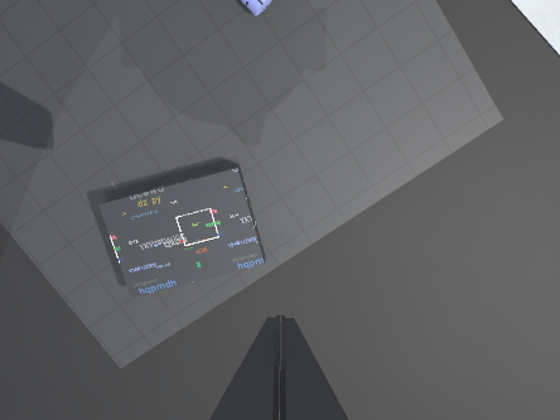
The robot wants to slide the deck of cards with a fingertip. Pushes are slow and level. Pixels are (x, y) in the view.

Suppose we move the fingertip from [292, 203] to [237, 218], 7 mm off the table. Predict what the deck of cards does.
It slides along with almost no turn.
